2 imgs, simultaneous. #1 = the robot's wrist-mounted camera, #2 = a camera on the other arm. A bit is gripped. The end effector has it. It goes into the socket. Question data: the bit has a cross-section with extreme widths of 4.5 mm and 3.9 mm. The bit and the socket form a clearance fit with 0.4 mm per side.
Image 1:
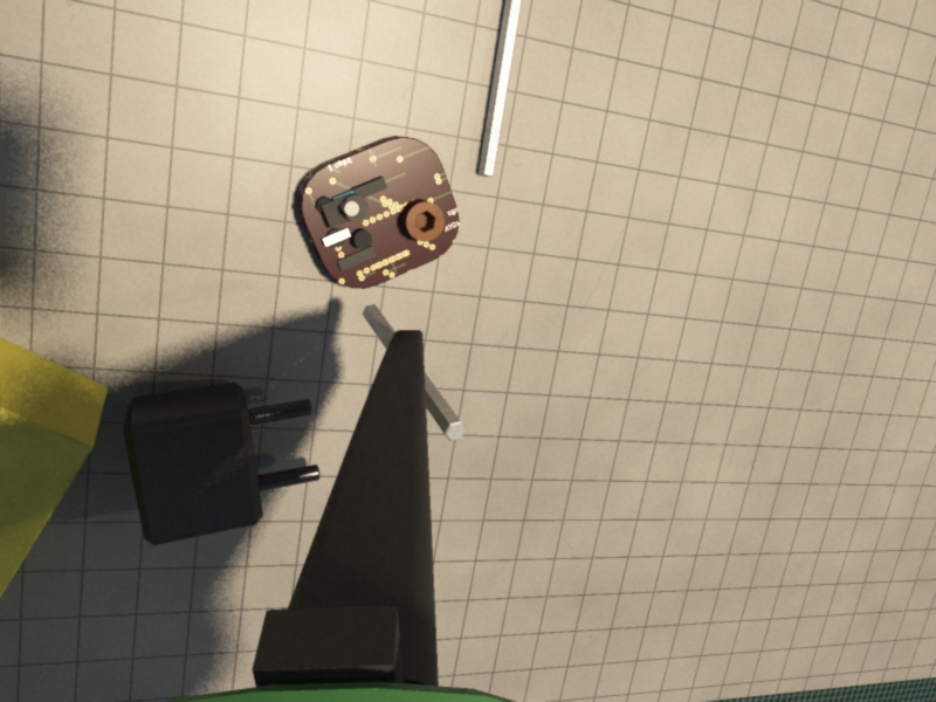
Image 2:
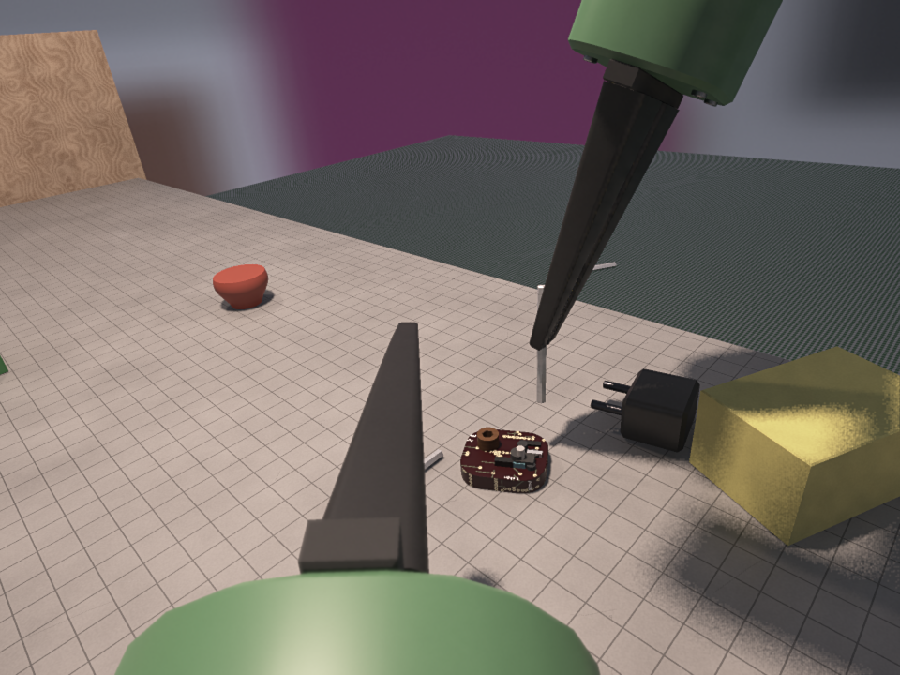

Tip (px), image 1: [370, 311]
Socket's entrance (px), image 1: [425, 221]
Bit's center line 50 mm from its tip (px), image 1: [447, 420]
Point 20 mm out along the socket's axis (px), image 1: [449, 233]
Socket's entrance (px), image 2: [487, 433]
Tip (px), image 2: [540, 401]
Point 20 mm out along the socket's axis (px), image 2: [485, 398]
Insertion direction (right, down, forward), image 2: [0.08, 0.88, 0.48]
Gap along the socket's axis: 11.6 mm
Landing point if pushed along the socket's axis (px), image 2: [540, 422]
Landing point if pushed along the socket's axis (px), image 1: [360, 300]

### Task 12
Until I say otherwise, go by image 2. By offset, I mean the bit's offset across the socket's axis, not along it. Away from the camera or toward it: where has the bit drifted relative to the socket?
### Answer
Away from it

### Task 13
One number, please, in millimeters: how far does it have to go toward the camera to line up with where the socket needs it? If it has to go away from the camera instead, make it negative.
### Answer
+8.2 mm

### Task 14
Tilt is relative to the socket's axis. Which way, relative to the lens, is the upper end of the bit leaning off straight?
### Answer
Away from the lens

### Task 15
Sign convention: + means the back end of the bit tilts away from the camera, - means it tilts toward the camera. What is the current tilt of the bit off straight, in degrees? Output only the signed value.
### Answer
+12

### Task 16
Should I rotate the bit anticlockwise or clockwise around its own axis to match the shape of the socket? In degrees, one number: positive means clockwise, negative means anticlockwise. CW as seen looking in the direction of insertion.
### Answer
-15

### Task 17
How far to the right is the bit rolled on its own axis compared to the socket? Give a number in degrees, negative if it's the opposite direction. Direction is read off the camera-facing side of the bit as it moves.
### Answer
-15

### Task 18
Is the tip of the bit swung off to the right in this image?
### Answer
No.

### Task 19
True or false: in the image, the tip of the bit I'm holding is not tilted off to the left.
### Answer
False
